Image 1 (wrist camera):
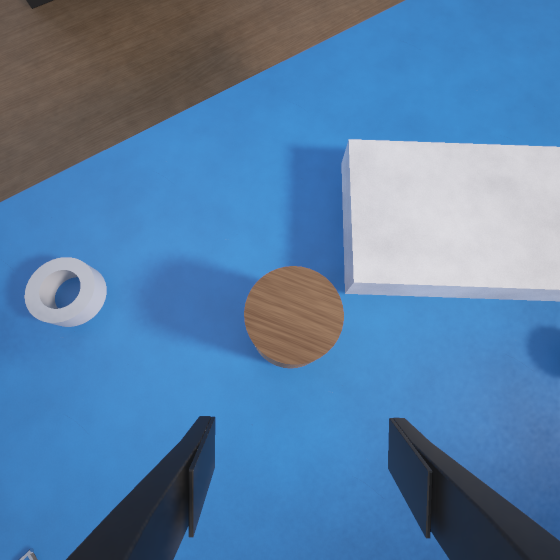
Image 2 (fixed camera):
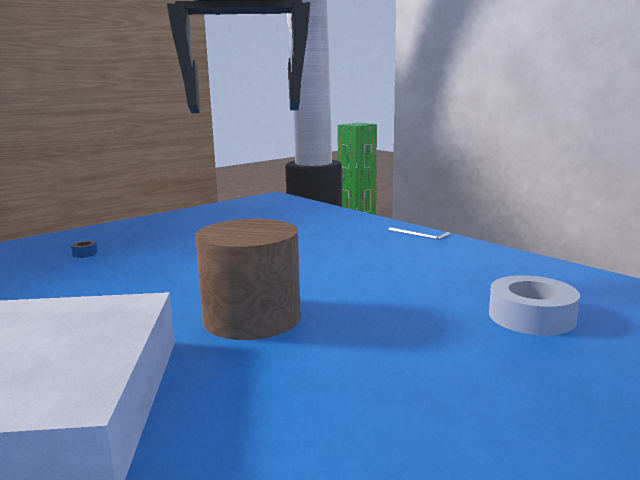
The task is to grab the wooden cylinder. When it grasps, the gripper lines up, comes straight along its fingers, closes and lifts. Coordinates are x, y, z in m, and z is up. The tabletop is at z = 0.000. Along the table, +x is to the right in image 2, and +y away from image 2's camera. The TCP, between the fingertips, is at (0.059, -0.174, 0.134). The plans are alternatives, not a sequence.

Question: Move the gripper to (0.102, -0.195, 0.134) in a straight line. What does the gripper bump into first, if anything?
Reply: Nothing

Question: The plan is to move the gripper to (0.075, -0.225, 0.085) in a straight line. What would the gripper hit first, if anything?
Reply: Nothing
